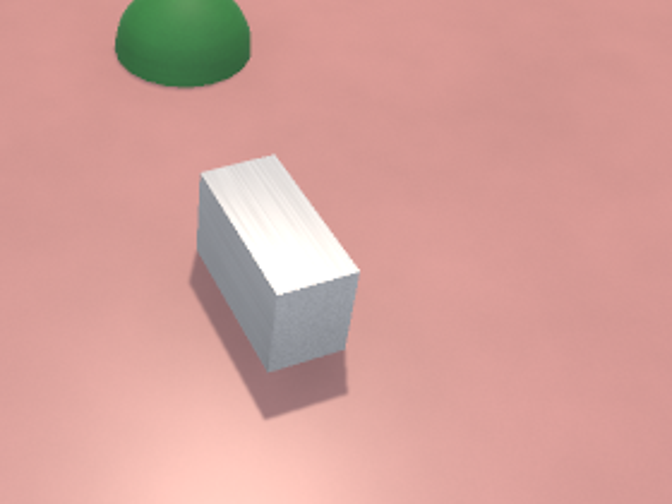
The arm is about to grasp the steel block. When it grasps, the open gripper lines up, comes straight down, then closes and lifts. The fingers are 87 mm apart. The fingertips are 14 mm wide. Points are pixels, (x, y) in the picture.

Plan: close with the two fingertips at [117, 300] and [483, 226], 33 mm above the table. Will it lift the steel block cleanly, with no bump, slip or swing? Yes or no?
No
